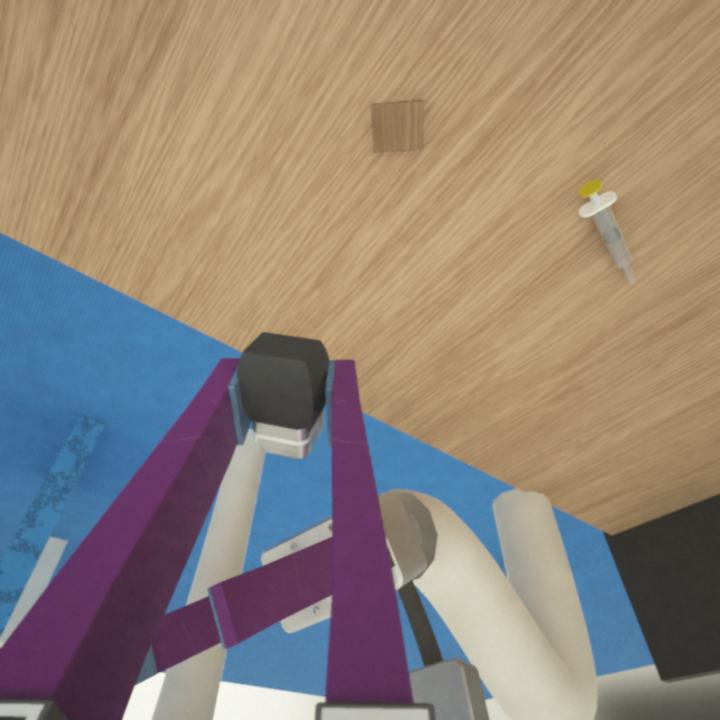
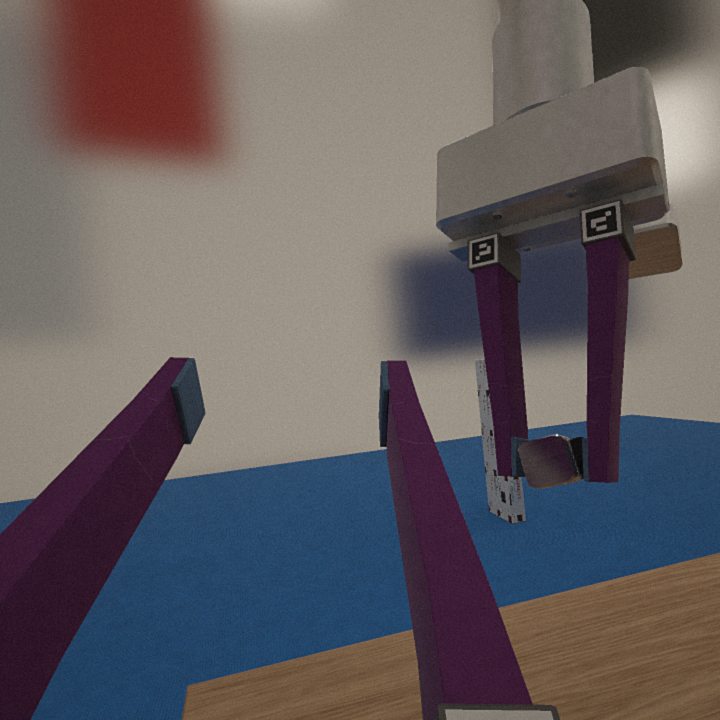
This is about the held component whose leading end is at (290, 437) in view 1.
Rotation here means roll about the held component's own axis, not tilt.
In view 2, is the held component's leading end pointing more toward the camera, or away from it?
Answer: Toward
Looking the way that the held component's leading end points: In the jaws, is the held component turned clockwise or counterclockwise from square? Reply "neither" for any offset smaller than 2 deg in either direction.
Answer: Clockwise
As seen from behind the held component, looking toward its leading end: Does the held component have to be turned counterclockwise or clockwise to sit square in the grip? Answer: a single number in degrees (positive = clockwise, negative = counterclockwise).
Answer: -15
